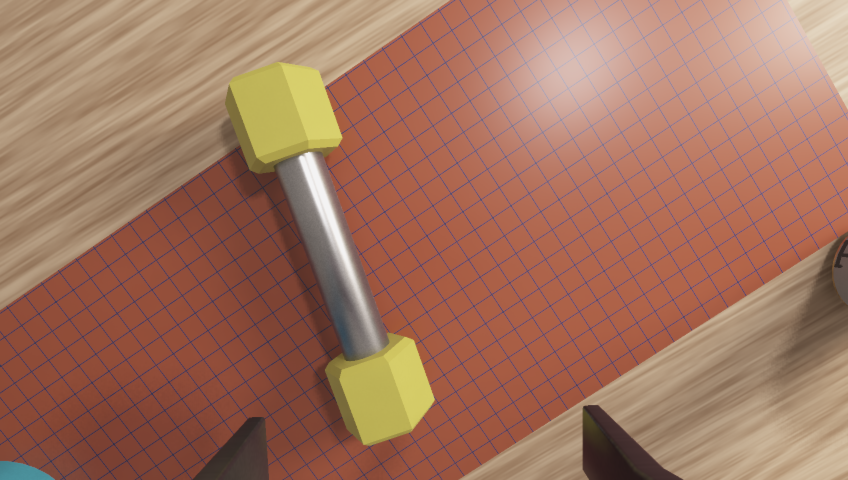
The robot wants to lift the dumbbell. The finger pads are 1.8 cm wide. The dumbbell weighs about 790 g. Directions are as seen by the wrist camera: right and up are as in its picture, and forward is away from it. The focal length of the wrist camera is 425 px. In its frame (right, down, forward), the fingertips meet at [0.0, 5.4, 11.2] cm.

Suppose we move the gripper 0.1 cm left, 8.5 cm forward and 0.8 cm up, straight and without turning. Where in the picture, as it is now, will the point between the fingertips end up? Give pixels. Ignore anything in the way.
[422, 339]

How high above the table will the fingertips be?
3.8 cm

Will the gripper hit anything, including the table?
No.
